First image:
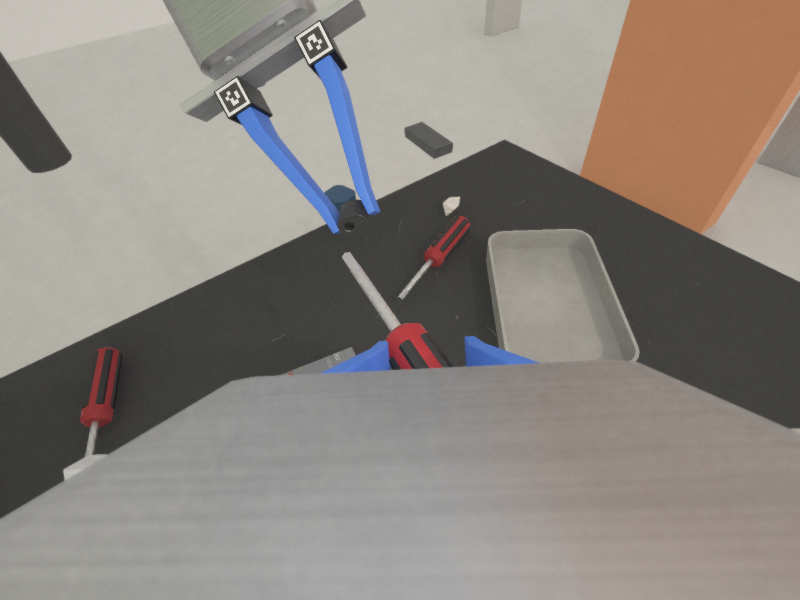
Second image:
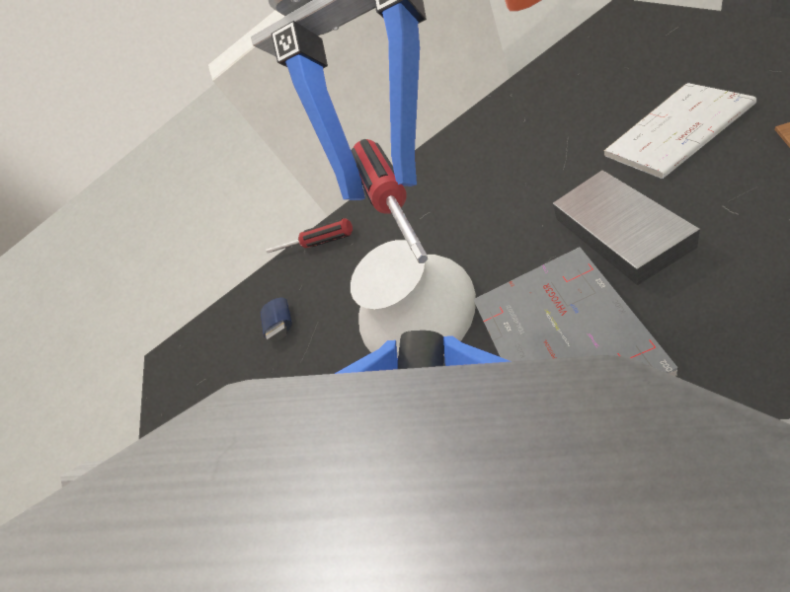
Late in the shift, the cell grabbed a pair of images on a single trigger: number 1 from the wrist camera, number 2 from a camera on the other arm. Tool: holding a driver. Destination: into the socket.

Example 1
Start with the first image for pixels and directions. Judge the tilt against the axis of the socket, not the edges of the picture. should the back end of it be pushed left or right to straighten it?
left
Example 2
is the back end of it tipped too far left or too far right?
right
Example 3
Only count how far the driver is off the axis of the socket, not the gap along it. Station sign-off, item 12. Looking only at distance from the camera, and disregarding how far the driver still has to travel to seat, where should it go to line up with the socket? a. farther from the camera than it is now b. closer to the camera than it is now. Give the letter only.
a
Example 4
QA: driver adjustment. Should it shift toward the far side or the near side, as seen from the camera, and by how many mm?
Far side, 7.5 mm
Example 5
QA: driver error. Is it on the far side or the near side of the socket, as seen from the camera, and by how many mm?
Near side, 7.5 mm
